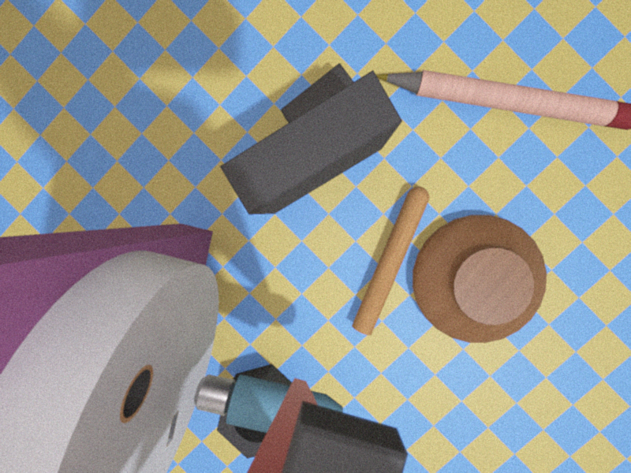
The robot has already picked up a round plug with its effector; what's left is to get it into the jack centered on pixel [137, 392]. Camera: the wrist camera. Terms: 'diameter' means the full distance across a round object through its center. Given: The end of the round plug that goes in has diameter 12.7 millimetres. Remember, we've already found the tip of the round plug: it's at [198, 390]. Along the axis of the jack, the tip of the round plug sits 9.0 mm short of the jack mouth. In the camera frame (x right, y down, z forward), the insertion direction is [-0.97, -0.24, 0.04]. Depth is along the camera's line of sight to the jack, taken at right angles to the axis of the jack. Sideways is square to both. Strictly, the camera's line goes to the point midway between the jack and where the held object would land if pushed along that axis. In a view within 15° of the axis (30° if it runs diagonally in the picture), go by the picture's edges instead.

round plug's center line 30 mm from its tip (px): [274, 407]
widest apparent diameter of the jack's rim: 54 px
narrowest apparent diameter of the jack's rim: 17 px
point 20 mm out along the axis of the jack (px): [202, 410]
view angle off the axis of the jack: 69°
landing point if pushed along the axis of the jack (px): [176, 384]
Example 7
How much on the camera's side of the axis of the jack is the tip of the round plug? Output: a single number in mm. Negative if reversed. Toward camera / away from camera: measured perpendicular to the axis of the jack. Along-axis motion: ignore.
-32.8
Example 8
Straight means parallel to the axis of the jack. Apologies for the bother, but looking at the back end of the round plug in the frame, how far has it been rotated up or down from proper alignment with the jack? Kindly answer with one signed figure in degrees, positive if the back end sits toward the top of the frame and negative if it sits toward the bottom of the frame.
+2°
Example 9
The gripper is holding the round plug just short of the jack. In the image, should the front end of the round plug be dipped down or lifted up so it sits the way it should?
up
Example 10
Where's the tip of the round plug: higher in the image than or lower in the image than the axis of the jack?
higher
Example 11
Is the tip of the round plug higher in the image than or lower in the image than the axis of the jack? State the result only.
higher
